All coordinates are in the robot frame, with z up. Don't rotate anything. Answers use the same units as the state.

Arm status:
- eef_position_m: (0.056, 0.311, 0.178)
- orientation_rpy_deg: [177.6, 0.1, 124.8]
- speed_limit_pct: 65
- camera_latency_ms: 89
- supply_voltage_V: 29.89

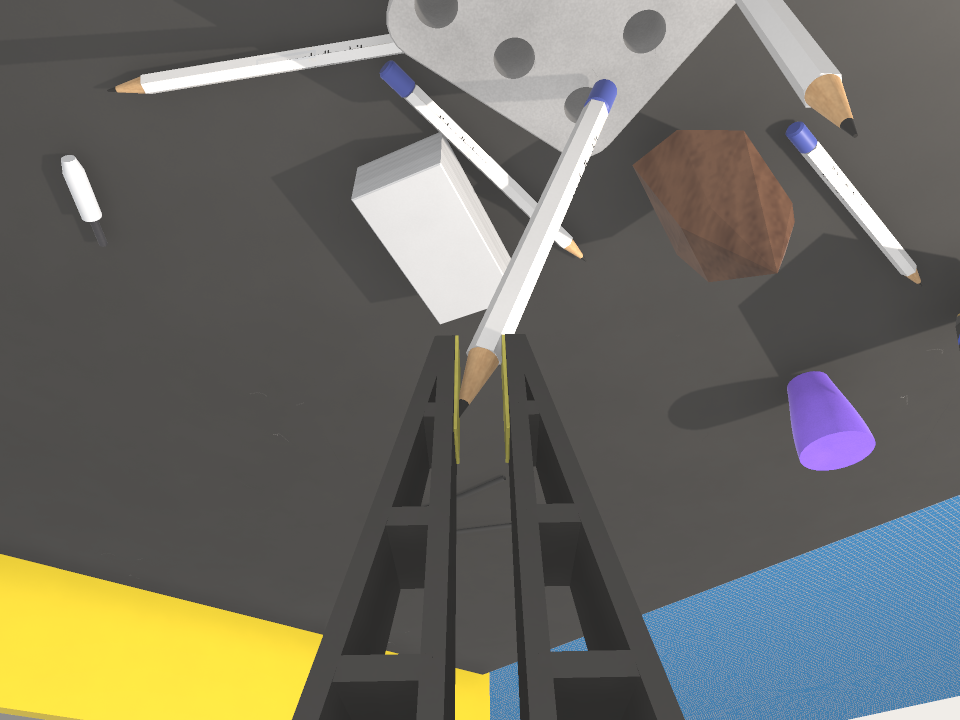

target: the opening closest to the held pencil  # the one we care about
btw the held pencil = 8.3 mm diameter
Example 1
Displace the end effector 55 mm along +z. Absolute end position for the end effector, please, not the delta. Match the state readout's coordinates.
(0.056, 0.311, 0.233)
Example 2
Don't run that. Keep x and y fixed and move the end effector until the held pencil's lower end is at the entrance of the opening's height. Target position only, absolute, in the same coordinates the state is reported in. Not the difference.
(0.056, 0.311, 0.174)
